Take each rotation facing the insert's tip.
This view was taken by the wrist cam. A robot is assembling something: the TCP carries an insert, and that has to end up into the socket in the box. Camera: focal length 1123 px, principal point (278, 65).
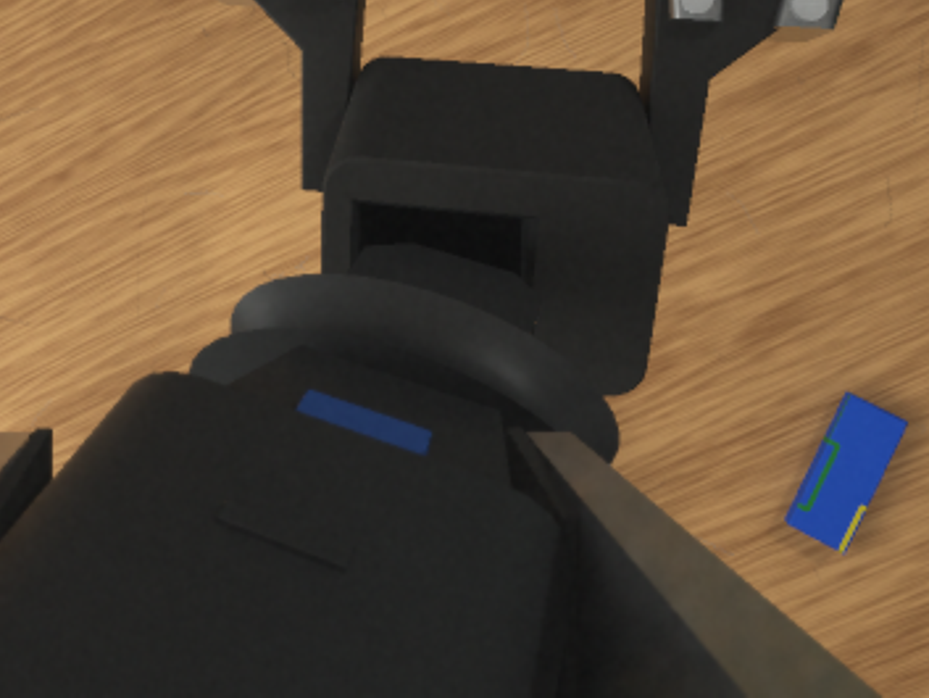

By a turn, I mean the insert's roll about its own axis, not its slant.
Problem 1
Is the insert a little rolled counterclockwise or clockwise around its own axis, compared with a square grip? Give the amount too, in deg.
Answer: Counterclockwise, 7 degrees
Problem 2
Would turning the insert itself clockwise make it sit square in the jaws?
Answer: Yes
